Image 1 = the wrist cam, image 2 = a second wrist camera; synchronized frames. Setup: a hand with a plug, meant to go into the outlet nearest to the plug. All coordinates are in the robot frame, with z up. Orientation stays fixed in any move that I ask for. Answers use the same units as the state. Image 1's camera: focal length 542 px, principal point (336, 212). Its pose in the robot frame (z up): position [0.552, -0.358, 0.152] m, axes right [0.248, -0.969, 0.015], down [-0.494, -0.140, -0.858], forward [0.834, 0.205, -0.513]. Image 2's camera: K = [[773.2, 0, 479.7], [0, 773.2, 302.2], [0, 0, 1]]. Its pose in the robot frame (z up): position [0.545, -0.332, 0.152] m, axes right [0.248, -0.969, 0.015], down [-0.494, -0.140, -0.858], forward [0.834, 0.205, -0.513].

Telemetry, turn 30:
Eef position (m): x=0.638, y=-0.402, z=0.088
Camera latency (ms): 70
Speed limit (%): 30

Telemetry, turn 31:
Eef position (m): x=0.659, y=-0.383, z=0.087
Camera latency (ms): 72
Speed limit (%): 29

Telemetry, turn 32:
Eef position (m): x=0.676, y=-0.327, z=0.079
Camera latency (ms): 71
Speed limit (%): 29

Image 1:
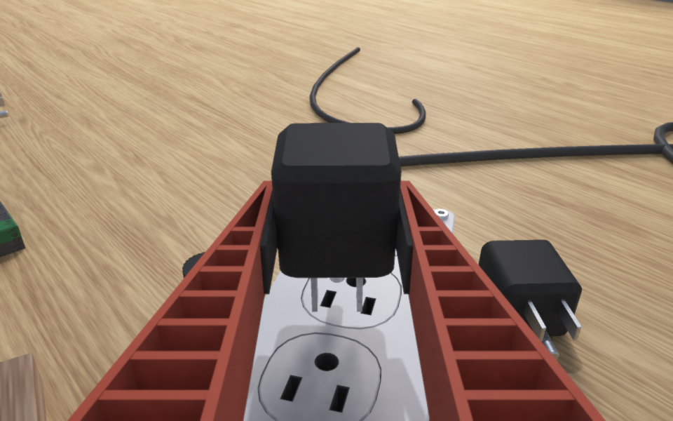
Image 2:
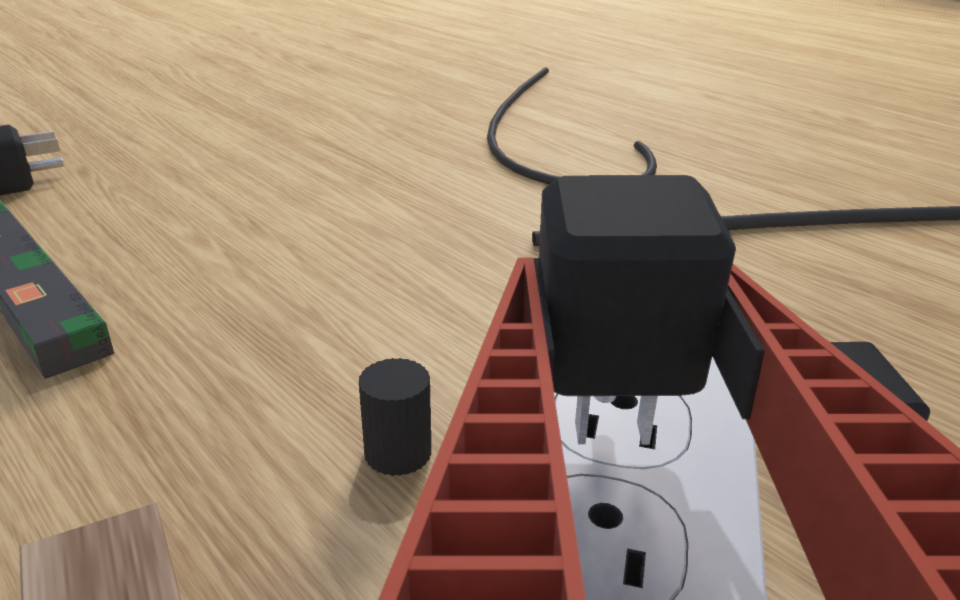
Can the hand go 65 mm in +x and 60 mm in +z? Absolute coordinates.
x=0.741, y=-0.327, z=0.139
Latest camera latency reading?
71 ms
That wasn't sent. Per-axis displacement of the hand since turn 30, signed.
x=0.038, y=0.075, z=-0.009
